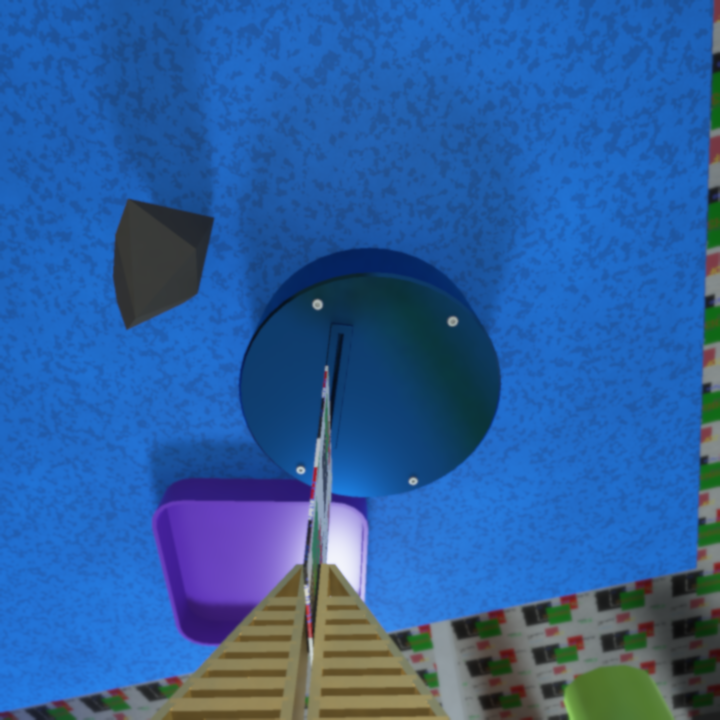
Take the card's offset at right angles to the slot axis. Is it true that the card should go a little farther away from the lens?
No

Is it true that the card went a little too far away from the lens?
Yes

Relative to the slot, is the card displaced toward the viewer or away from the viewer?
Away from the viewer

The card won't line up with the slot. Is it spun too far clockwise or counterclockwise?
It's spun 7.8° too far counterclockwise.

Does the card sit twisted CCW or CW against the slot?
It sits twisted 7.8° CCW.

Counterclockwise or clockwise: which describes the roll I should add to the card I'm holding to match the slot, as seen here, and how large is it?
Clockwise, 7.8°.

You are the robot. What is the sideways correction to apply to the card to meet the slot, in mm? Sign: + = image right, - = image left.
+0.8 mm

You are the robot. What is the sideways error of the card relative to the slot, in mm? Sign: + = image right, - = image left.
-0.8 mm
